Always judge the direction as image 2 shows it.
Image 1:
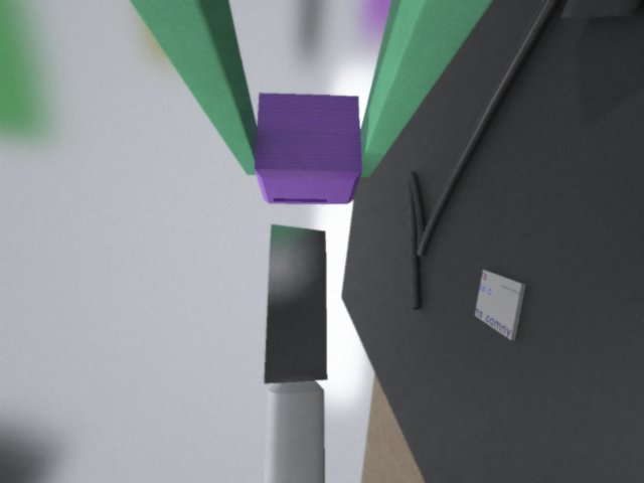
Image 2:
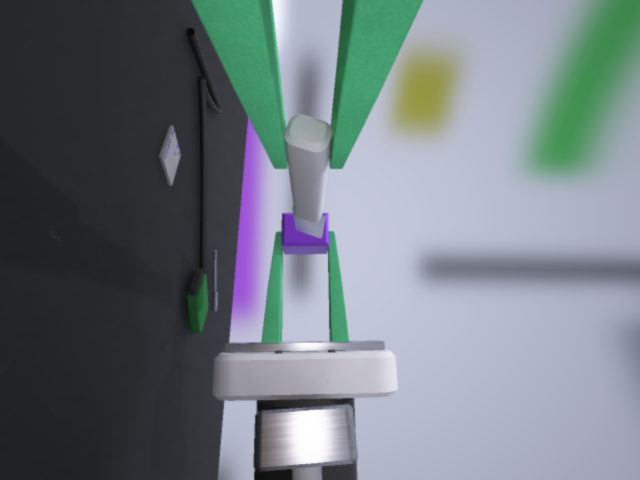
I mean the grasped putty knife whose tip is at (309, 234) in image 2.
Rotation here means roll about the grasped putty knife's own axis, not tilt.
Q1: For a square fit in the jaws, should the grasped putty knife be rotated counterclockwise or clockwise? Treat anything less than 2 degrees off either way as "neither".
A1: Counterclockwise
